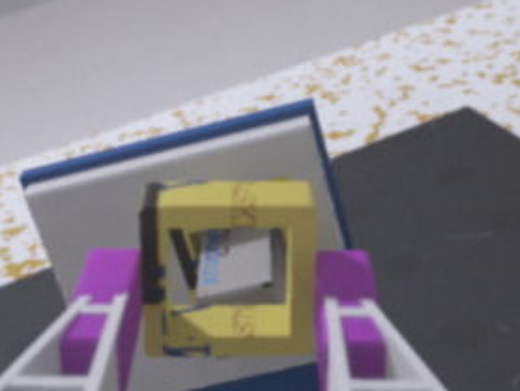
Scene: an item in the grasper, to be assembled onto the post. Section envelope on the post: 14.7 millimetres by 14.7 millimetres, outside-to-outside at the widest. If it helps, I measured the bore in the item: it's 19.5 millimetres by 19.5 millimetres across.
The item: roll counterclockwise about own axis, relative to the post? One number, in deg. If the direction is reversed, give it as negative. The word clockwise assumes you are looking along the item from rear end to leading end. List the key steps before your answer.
Across its leading end, its midline runs from x=146, y=255 to x=310, y=254
Matched to the post, that would run from x=150, y=274 to x=307, y=234
So it's rolled about 16° clockwise
Answer: -16
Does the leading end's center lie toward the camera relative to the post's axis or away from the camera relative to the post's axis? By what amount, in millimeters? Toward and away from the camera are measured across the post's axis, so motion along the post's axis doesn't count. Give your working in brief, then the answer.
Leading end at x=228, y=254, post at x=243, y=321
Gap along the axis ≈ 15.8 mm
Pushed straight on, it lands at x=230, y=207
Its miss has a component of 113.1 px toward the camera
Scale that way ≈ 4.61 px/mm
Offset = 113.1 / 4.61 = 24.5 mm
Answer: toward, 24.5 mm
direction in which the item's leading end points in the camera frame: [-0.02, -0.31, 0.95]
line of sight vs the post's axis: 36°
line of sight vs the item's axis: 31°
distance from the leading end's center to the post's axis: 24.7 mm
